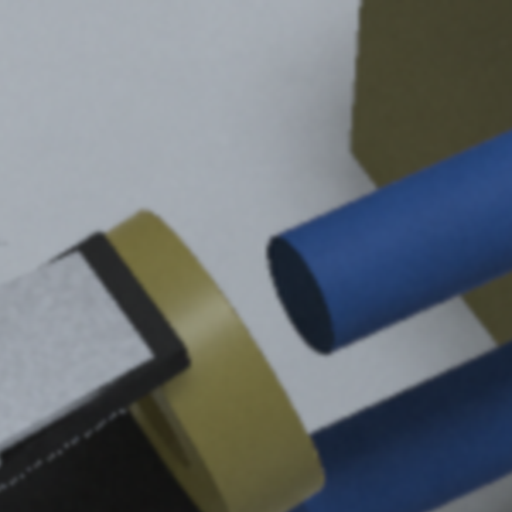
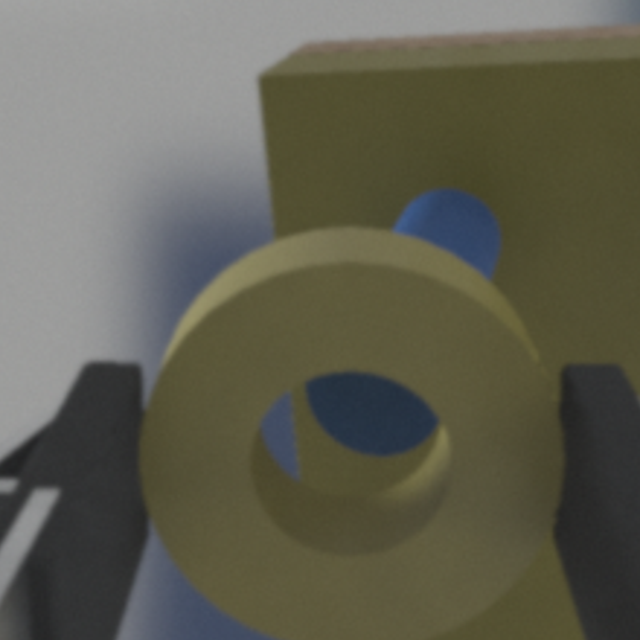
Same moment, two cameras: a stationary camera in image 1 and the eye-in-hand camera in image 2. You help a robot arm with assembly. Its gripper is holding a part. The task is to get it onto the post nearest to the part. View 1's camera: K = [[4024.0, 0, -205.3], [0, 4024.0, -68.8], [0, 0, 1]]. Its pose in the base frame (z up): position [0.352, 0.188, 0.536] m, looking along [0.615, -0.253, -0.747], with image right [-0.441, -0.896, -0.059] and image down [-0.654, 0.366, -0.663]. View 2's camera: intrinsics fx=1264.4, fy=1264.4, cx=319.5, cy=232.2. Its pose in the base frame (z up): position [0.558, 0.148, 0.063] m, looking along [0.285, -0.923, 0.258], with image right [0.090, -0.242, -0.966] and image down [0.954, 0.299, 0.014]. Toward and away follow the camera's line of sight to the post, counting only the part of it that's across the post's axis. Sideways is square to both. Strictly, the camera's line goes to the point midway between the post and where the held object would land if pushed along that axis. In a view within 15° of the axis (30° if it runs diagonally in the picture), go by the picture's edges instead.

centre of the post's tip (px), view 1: (300, 295)
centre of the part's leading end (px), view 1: (232, 347)
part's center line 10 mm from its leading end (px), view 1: (169, 387)
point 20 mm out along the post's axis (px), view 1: (170, 354)
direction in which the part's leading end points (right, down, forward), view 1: [0.85, -0.52, 0.10]
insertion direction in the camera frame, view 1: [0.90, -0.37, 0.25]
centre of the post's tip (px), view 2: (374, 392)
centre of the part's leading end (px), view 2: (350, 413)
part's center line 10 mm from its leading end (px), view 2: (350, 450)
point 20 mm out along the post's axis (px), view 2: (336, 468)
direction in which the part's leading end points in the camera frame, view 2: [0.02, -0.26, 0.97]
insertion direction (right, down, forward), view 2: [0.24, -0.30, 0.92]
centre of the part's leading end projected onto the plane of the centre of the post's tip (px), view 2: (372, 370)
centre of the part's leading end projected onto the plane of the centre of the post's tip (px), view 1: (311, 311)
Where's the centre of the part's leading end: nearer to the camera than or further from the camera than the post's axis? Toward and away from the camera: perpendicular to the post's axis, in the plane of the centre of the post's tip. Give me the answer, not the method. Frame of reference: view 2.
nearer
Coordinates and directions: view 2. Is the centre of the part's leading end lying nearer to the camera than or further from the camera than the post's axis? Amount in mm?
nearer, 3 mm
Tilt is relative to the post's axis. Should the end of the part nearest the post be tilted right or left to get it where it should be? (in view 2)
right
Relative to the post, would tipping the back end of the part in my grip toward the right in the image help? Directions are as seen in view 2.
No
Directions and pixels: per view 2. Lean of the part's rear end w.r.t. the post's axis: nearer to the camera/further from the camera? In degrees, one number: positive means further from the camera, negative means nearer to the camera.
-8
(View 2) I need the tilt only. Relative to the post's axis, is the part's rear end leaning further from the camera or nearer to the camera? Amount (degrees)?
nearer, 8°
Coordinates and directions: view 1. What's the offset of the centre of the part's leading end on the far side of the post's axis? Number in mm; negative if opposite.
-1
